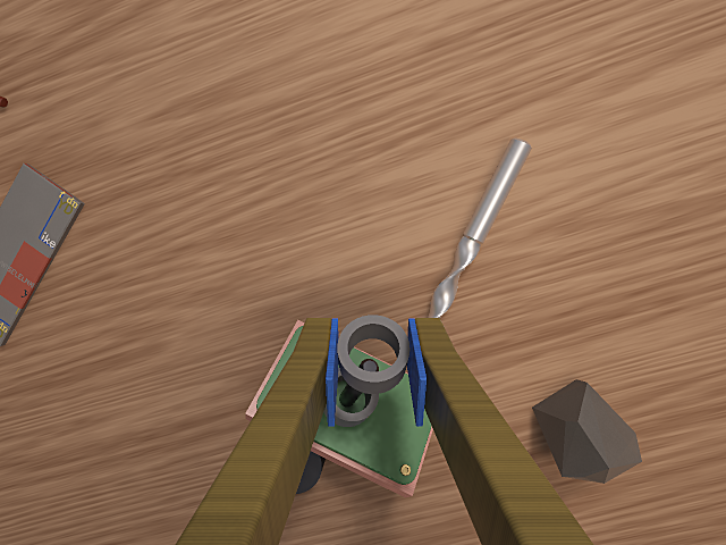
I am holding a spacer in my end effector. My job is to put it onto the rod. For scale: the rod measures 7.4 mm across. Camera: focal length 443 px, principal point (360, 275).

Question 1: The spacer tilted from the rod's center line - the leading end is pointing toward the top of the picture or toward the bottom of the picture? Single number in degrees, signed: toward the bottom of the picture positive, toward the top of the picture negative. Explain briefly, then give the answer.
Leading end at (372, 361)
10 mm back along its center line: (373, 349)
If it were straight, that would be at (379, 351)
The difference has a component of 1.6 px toward the top of the picture
At about 2.75 px/mm, that's 1.6 / 2.75 = 0.6 mm
Its back end leans asin(0.6 / 10) = 3° that way, so its leading end points toward the bottom of the picture
Answer: 3
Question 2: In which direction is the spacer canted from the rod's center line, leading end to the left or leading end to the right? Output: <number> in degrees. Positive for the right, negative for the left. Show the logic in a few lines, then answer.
Leading end at (372, 361)
10 mm back along its center line: (373, 349)
If it were straight, that would be at (379, 351)
The difference has a component of 5.8 px to the left
At about 2.82 px/mm, that's 5.8 / 2.82 = 2.1 mm
Its back end leans asin(2.1 / 10) = 12° that way, so its leading end points to the right
Answer: 12
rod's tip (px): (370, 367)
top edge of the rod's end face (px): (369, 360)
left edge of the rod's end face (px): (363, 366)
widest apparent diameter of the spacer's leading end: 68 px
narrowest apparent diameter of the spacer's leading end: 63 px
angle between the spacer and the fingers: 60°
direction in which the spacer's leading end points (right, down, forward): [0.00, 0.55, 0.84]
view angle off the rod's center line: 22°
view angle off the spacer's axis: 22°
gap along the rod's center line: 4.6 mm
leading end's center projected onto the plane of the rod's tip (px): (369, 365)
